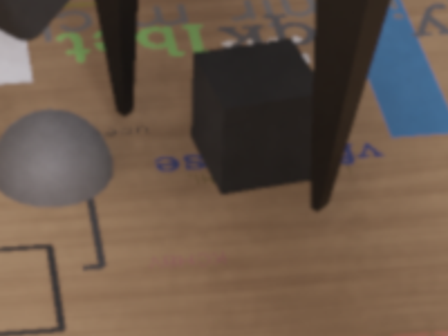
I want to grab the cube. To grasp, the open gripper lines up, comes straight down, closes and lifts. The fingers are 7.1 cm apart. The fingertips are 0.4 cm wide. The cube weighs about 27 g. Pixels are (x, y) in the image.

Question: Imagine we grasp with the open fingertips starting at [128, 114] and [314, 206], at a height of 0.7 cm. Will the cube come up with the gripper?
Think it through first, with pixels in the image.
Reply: Way in: clear.
The fingers overlap it by 2.4 cm from their tips.
They meet a corner or a slope.
That's too steep for friction to hold.
Answer: No
